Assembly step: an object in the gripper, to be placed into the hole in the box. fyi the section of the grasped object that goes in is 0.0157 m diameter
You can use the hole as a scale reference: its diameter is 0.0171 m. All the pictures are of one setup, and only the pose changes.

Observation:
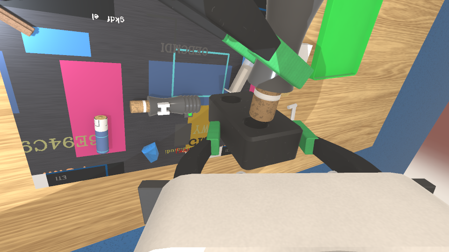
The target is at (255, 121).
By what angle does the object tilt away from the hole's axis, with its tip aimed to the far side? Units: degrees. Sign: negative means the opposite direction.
2

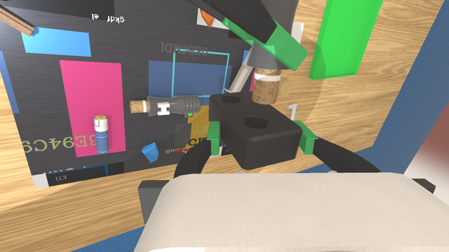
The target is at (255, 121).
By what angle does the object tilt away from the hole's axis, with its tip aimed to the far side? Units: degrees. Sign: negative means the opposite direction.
-5

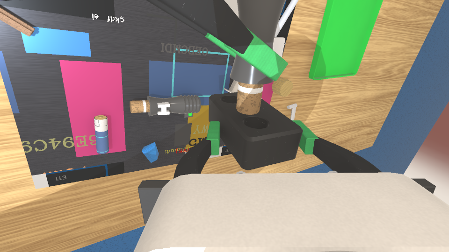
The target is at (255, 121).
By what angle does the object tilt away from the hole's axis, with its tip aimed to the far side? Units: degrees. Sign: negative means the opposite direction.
0

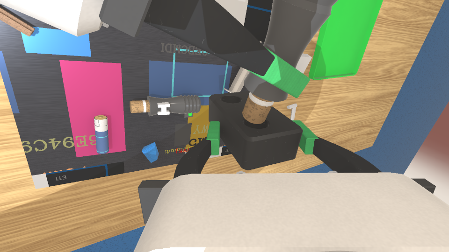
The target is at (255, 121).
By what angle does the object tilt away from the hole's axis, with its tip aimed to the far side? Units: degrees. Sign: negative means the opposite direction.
9

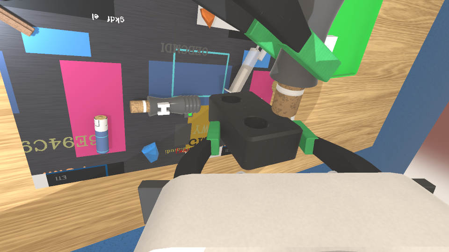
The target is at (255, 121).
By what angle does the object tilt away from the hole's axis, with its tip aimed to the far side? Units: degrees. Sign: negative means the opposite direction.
5

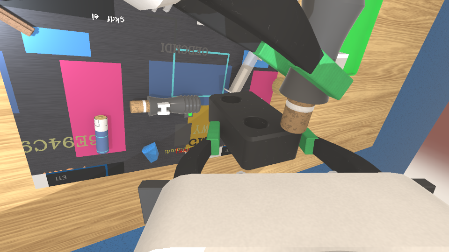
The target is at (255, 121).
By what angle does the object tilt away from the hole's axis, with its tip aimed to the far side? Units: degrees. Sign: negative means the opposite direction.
1

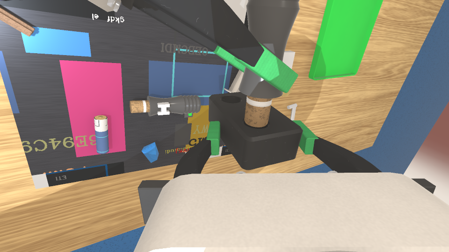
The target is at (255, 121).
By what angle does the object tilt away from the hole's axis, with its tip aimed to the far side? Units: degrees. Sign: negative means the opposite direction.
0
